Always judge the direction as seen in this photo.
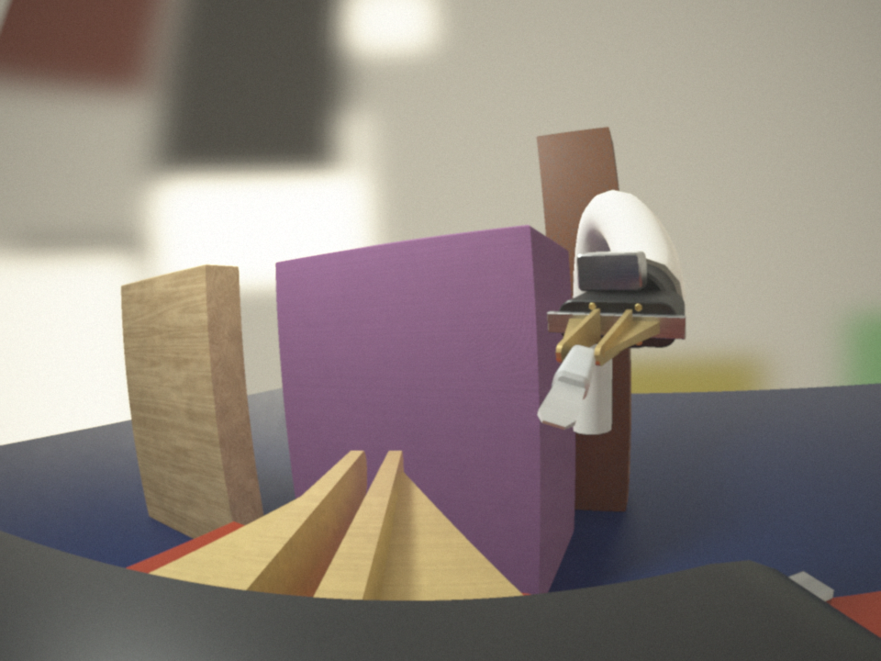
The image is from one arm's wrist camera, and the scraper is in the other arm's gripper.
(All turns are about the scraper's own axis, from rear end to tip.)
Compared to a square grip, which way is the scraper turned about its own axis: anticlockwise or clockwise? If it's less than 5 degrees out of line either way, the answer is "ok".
clockwise
